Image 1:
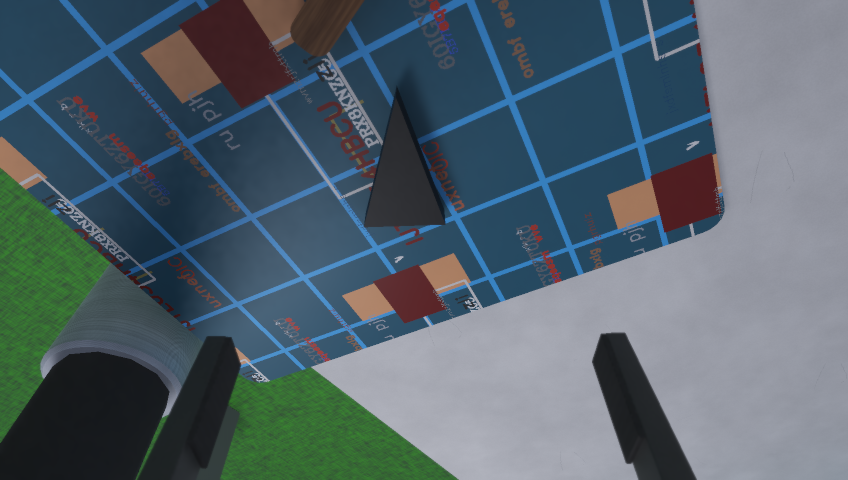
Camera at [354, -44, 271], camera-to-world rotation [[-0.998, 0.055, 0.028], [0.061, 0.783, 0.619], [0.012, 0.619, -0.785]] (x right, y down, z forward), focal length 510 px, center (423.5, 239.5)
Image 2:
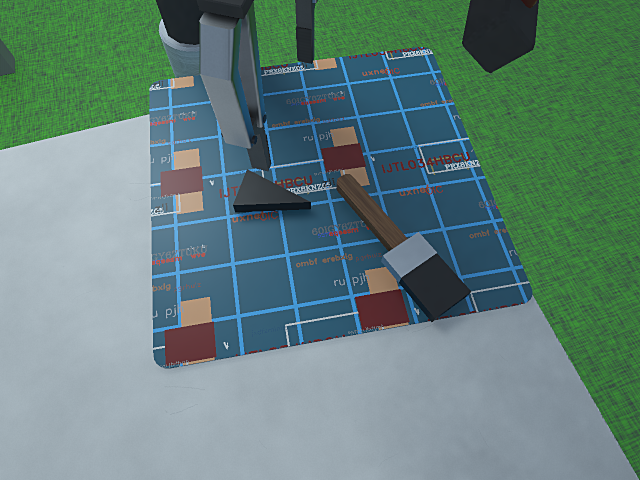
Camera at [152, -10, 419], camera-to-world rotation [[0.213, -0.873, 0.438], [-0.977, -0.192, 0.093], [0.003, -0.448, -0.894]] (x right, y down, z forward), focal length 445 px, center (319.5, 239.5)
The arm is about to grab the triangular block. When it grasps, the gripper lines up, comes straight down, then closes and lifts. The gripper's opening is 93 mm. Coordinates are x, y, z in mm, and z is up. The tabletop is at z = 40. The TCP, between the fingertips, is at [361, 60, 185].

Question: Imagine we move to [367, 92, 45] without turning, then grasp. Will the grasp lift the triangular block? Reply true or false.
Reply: true

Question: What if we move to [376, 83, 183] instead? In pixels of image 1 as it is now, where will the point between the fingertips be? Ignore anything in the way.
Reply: [373, 399]

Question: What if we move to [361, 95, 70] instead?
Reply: [421, 207]

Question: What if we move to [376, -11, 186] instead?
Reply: [305, 91]

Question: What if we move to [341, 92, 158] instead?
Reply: [482, 347]

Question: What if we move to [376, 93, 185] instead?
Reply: [375, 422]

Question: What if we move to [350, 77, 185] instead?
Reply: [460, 385]
